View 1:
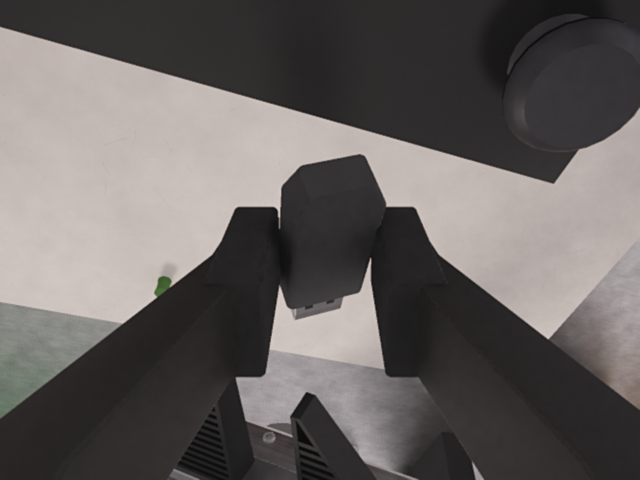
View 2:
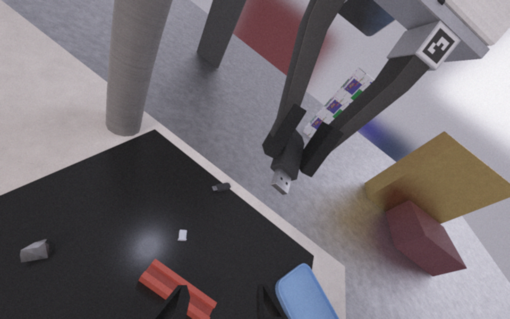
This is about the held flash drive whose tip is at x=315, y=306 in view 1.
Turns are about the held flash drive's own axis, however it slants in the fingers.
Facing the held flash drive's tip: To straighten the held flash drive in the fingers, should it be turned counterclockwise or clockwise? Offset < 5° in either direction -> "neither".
Counterclockwise
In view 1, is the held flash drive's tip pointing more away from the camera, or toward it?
Away
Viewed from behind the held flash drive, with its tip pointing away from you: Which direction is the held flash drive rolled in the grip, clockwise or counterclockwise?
Counterclockwise
